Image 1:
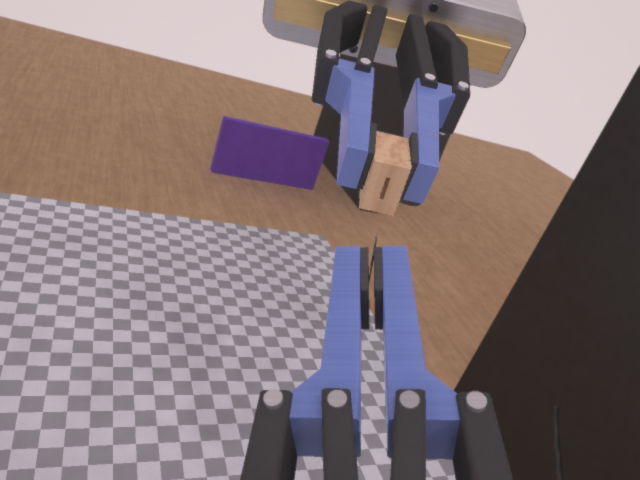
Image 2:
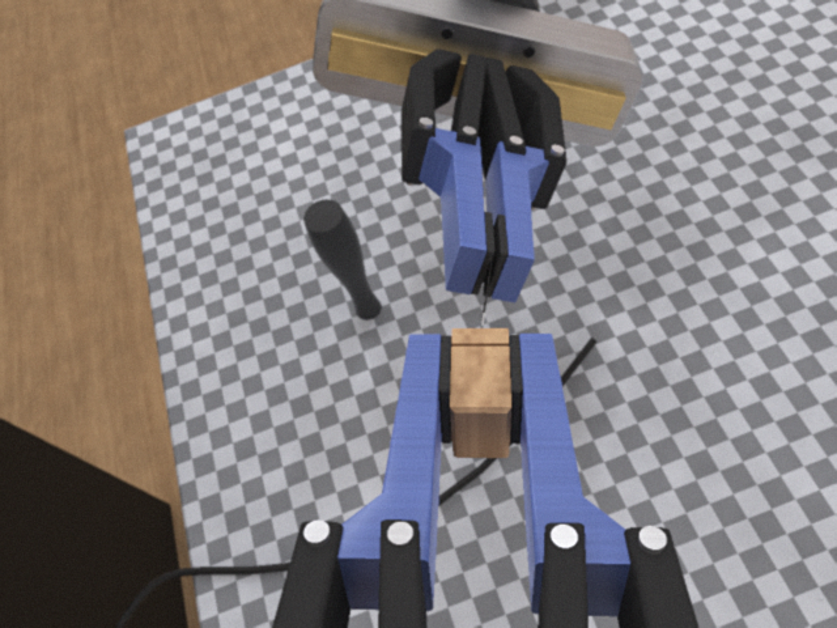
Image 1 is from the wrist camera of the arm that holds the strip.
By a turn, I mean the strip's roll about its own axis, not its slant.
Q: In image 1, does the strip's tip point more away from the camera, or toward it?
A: Away

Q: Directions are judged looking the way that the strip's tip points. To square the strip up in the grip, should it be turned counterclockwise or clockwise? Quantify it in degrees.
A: Counterclockwise, 11 degrees
